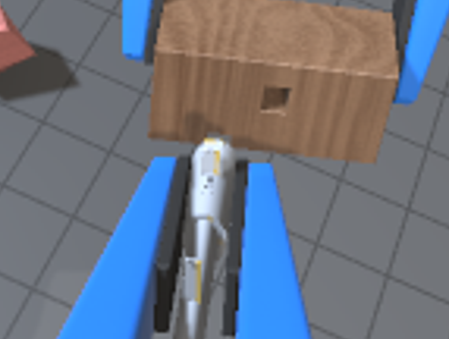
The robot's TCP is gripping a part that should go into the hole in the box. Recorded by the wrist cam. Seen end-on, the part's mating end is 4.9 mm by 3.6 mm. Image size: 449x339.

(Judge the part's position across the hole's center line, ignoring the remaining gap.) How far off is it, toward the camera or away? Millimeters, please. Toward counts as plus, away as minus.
-6.4 mm
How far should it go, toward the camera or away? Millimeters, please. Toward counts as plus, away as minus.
+6.4 mm
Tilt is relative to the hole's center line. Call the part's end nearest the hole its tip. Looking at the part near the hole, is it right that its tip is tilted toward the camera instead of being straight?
No
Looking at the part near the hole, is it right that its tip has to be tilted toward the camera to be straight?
Yes
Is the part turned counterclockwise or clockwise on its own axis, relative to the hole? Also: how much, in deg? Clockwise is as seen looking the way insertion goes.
Can't tell exactly from this view: probably between 2° clockwise and 31° counterclockwise. A closer look or another angle would help.
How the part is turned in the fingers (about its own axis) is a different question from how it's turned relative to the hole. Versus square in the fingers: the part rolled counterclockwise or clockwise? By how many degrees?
Can't tell exactly from this view: probably between 18° clockwise and 14° counterclockwise. A closer look or another angle would help.
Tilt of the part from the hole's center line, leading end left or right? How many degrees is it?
right, 2°
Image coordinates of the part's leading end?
(218, 145)
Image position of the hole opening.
(275, 100)
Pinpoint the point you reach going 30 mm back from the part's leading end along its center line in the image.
(195, 299)
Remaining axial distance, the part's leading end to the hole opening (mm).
4.5 mm
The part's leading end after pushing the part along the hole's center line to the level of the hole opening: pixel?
(221, 125)
